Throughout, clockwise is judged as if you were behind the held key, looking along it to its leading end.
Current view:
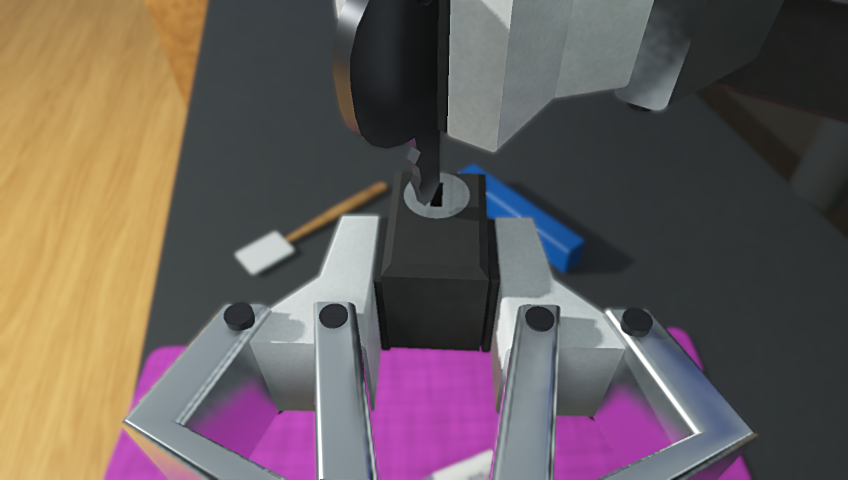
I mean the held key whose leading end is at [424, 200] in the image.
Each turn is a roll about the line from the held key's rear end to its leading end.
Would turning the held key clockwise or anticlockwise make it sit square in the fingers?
Anticlockwise

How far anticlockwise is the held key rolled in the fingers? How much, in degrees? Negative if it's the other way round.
-11

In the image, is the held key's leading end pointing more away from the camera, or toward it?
Away
